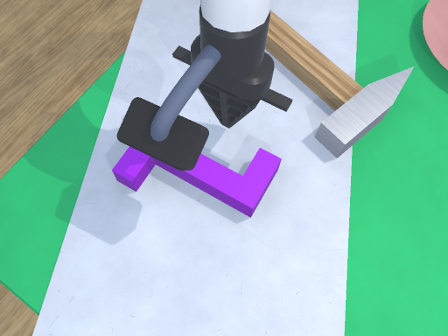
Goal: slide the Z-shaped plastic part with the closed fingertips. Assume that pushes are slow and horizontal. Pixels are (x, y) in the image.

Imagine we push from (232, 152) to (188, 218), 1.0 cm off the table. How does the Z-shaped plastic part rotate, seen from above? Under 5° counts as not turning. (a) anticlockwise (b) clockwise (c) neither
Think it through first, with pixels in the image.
In the image, it goes mostly down.
The center of mass is at (197, 170).
The push's line passes right of the center of mass.
Pushing down, right of the center of mass, turns it clockwise.
Answer: b
